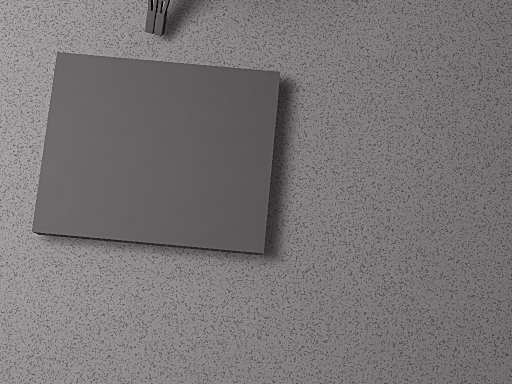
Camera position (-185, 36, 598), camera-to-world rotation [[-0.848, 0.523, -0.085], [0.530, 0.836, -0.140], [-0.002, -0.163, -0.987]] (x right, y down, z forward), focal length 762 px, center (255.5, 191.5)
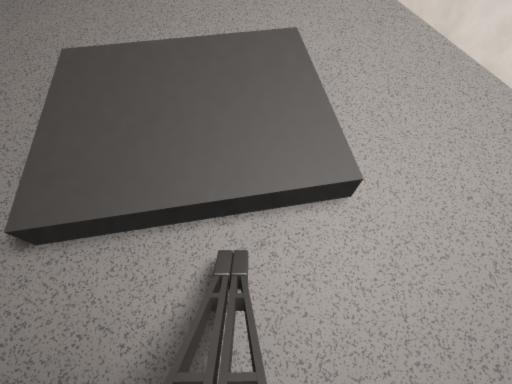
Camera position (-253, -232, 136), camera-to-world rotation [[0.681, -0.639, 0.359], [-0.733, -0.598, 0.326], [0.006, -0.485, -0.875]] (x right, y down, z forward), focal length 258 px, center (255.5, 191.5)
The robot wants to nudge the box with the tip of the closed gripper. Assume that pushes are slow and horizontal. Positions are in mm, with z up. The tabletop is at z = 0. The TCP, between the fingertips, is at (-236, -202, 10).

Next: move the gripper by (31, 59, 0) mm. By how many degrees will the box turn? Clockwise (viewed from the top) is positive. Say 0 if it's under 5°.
0
